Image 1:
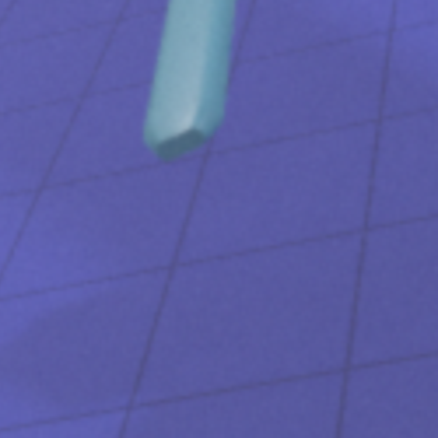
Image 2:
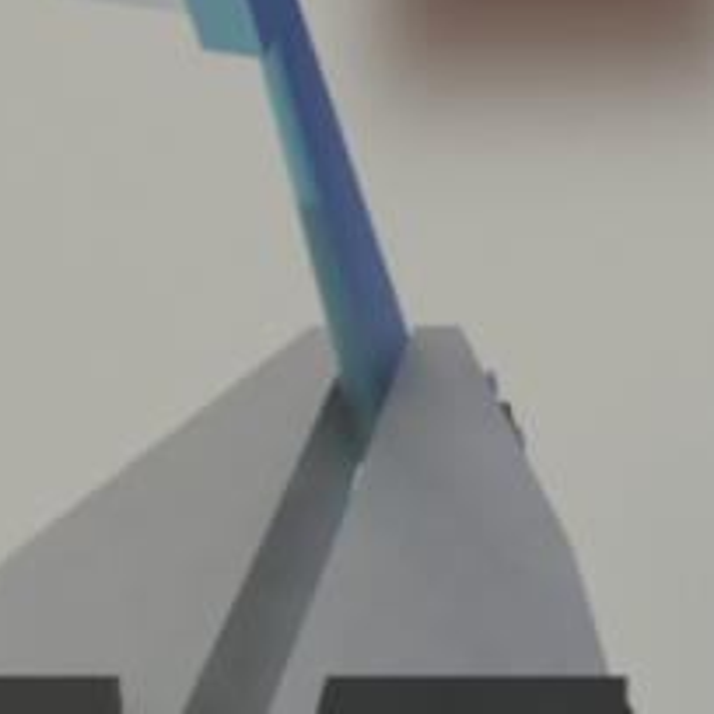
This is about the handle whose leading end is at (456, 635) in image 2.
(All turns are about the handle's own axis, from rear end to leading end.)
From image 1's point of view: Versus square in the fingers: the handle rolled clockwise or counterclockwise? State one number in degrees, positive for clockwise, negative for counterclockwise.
-10
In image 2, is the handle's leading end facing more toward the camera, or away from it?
Away
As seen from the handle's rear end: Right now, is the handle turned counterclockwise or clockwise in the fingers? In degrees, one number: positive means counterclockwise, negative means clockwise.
-10
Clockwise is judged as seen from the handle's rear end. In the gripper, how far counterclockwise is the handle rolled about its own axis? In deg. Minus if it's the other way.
-10
